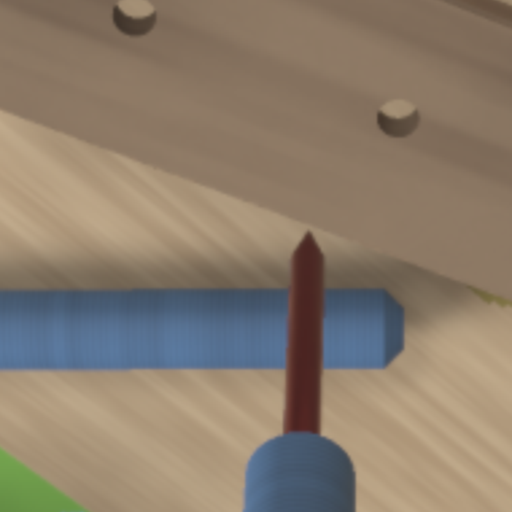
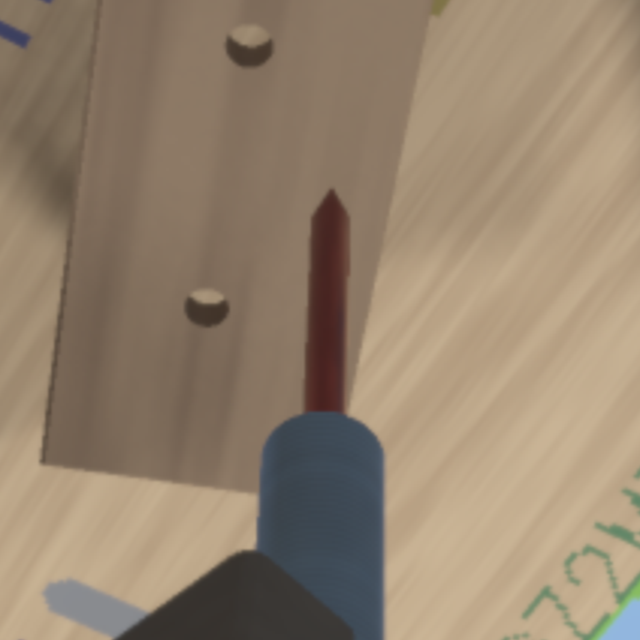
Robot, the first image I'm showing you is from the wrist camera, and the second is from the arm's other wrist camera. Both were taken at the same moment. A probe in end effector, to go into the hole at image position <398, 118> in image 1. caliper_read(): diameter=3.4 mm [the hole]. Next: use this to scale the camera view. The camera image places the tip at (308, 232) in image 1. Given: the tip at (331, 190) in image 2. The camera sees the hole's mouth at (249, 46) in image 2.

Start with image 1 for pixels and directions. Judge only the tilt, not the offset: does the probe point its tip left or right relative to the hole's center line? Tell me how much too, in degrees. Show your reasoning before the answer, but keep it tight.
Tip at (308, 232)
30 mm back along its center line: (300, 462)
If it were straight, that would be at (300, 462)
The difference has a component of 0.0 px right
At about 14.49 px/mm, that's 0.0 / 14.49 = 0.0 mm
Its tail end leans asin(0.0 / 30) = 0° that way
So: 0 degrees

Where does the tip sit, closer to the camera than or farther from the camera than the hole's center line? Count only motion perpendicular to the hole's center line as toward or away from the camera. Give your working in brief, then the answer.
Image 1: tip at (308, 232), hole at (398, 118)
Image 2: tip at (331, 190), hole at (249, 46)
Let g be the gap along the axis, d the offset away from image 1's camera, and s the offset to the right in image 1
s ≈ -7.0 mm
In image 1 it looks 8.6 mm out along the axis: 0.49 g + 0.87 d + 0.03 s = 8.6
In image 2 it looks 9.4 mm out along the axis: 0.48 g - 0.29 d - 0.83 s = 9.4
Solving: g = 10.1 mm, d = 4.4 mm
So: Farther
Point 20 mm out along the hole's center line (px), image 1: (401, 251)
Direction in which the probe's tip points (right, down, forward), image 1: [0.03, -0.62, 0.78]
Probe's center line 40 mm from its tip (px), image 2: (320, 545)
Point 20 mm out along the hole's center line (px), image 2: (237, 192)
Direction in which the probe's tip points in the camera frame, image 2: [0.03, -0.62, 0.78]
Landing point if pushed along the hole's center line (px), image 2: (334, 117)
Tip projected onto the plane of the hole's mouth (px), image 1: (310, 166)

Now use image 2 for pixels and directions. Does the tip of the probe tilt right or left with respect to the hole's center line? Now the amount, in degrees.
0 degrees
